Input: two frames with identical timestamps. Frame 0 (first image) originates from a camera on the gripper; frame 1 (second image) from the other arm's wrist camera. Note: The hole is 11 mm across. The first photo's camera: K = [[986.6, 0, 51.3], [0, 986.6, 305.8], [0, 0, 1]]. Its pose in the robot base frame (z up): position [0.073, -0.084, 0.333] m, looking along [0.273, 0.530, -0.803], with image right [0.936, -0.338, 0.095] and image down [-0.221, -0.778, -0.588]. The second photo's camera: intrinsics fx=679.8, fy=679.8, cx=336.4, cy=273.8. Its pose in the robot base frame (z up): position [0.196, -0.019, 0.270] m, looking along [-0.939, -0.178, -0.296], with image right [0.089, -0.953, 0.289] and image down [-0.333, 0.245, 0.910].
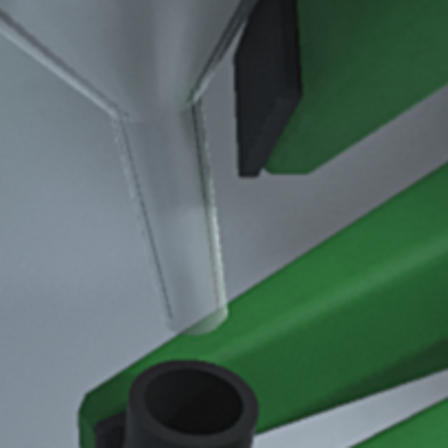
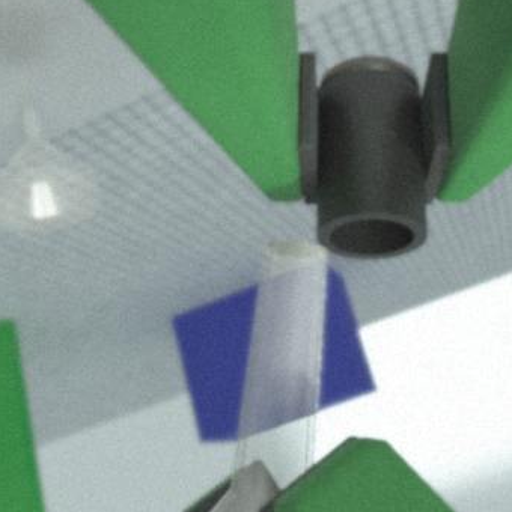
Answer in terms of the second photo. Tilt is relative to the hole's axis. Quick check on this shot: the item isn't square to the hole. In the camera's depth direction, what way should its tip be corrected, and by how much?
Away from the camera, 14°

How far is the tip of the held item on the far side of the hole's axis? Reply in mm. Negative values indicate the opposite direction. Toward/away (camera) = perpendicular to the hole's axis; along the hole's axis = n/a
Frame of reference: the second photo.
-6

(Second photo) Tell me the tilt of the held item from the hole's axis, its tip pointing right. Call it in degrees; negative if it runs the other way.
5

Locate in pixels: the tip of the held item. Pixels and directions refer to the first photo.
(195, 314)

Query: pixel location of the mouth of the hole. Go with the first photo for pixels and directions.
(193, 400)

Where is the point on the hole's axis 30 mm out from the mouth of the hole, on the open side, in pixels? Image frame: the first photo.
(229, 160)

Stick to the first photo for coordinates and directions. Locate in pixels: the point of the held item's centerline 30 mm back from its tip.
(151, 83)

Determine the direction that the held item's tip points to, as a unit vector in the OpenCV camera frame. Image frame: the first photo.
[0.23, 0.76, 0.60]

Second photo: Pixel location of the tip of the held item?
(296, 246)

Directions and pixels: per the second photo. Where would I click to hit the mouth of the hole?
(371, 238)

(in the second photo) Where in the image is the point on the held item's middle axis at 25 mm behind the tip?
(274, 461)

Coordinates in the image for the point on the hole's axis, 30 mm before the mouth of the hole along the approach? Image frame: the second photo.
(376, 480)

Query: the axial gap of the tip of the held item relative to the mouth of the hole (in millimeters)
4 mm

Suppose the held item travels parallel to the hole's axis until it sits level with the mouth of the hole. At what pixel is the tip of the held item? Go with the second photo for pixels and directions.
(297, 218)

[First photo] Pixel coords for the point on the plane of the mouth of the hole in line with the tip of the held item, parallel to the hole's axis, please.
(191, 339)

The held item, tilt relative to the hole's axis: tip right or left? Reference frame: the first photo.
right
